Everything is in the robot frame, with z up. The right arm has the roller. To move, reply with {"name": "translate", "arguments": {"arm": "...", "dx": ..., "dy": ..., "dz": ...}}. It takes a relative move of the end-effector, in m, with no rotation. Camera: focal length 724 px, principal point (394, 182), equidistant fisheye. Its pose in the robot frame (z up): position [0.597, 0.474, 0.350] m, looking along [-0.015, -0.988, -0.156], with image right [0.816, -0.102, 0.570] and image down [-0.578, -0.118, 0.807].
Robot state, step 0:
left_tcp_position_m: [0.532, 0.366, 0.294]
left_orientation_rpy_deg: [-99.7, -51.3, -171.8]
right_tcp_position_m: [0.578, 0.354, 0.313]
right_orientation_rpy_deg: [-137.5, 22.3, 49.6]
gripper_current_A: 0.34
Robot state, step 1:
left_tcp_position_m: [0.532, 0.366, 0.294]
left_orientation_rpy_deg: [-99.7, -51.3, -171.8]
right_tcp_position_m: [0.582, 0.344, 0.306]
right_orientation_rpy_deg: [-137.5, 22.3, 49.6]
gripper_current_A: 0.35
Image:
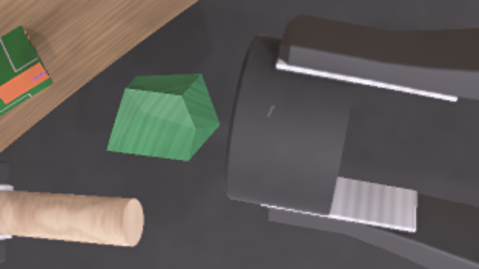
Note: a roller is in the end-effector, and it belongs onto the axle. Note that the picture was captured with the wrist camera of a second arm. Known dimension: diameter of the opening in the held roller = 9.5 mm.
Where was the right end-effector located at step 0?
[0.578, 0.354, 0.313]
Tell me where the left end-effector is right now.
[0.532, 0.366, 0.294]
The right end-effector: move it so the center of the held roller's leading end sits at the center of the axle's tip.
{"name": "translate", "arguments": {"arm": "right", "dx": -0.021, "dy": 0.023, "dz": 0.012}}
